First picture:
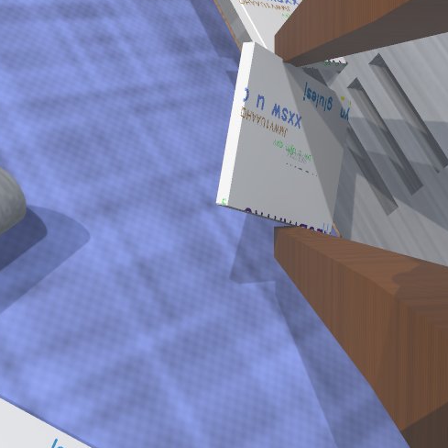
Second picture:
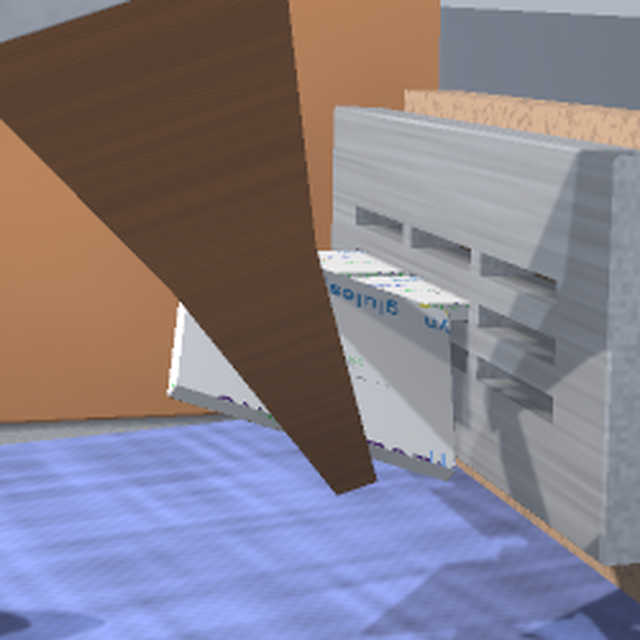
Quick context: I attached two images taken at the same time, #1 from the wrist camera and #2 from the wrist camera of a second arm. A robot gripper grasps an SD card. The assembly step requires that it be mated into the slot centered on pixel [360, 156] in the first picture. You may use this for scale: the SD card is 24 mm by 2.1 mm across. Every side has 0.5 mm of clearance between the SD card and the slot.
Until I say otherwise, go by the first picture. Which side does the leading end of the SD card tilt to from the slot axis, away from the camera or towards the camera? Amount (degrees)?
Away, 16 degrees

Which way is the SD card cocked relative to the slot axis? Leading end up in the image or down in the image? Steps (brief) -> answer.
Leading end at (335, 167)
30 mm back along its center line: (242, 125)
If it were straight, that would be at (200, 168)
The difference has a component of 42.1 px up in the image
At about 6.71 px/mm, that's 42.1 / 6.71 = 6.3 mm
Its tail end leans asin(6.3 / 30) = 12° that way, so its leading end points down in the image
So: Down

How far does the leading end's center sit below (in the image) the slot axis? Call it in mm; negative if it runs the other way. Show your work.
Leading end at (335, 167), slot at (360, 156)
Gap along the axis ≈ 8.8 mm
Pushed straight in, it lands at (369, 167)
Its miss has a component of 11.4 px down in the image
Scale that way ≈ 5.41 px/mm
Offset = 11.4 / 5.41 = 2.1 mm
So: +2.1

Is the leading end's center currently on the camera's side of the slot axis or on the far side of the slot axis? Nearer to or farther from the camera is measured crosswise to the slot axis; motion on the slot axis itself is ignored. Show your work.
The first picture: leading end at (335, 167), slot at (360, 156)
The second picture: leading end at (449, 393), slot at (512, 387)
Let g be the gap along the axis, d the offset away from the first picture's camera, and s the offset downward in the first picture
s ≈ 2.1 mm
In the first picture it looks 4.2 mm out along the axis: 0.66 g + 0.76 d - 0.01 s = 4.2
In the second picture it looks 7.2 mm out along the axis: 0.94 g + 0.27 d - 0.23 s = 7.2
Solving: g = 8.8 mm, d = -2.1 mm
So: Camera's side

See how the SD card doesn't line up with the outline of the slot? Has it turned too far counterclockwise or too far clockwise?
clockwise
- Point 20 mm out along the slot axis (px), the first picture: (281, 155)
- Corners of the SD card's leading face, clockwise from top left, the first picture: (340, 101), (351, 101), (330, 235), (320, 233)
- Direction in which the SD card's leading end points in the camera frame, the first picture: [0.62, 0.18, 0.76]
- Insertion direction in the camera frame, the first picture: [0.82, -0.02, 0.57]
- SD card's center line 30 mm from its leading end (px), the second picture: (198, 312)
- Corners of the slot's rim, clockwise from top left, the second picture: (477, 355), (553, 397), (552, 424), (476, 379)
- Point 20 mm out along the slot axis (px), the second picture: (346, 396)
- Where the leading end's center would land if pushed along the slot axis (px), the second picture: (521, 390)
